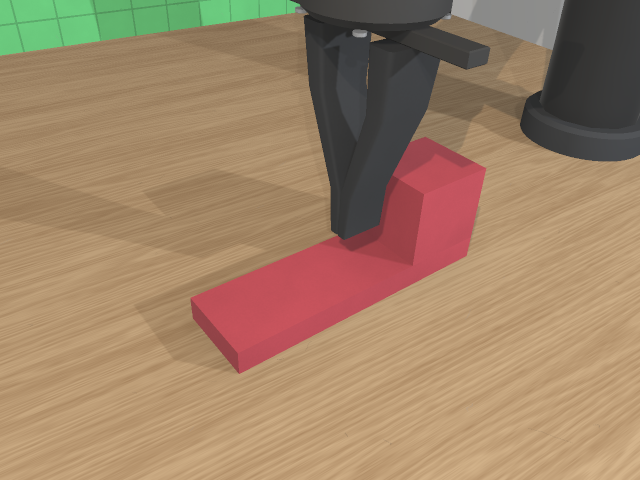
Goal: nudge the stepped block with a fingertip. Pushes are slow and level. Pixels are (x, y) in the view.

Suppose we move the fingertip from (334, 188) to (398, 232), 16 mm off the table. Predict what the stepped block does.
It slides, and turns clockwise by about 15° (seen from above).
